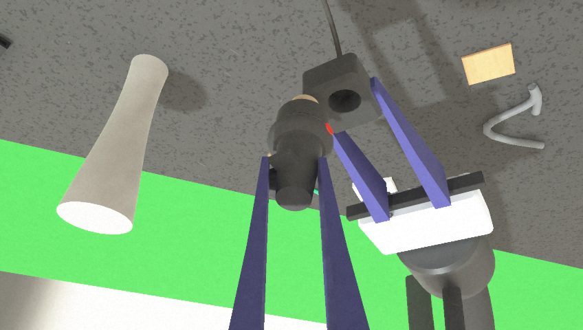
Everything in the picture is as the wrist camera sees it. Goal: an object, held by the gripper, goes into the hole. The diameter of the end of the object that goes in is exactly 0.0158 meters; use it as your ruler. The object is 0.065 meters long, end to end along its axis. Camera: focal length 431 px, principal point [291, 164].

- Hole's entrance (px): [344, 101]
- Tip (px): [304, 106]
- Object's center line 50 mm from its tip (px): [296, 173]
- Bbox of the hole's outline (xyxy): [327, 90, 360, 112]
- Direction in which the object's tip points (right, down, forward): [0.09, -0.67, 0.73]
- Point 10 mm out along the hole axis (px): [345, 116]
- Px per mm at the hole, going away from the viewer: 1.4
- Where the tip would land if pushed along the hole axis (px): [304, 104]
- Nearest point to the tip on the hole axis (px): [344, 104]
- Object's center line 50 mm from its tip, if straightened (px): [303, 188]
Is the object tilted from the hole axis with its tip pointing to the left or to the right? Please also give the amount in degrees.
Right, 3°
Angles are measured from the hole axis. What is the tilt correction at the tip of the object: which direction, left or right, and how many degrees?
Left, 3°
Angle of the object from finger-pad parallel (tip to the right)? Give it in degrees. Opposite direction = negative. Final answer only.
6
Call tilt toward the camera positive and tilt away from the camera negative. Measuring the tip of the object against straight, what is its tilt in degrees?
-12°
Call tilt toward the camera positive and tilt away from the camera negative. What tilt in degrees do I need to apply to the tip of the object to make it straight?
+12°
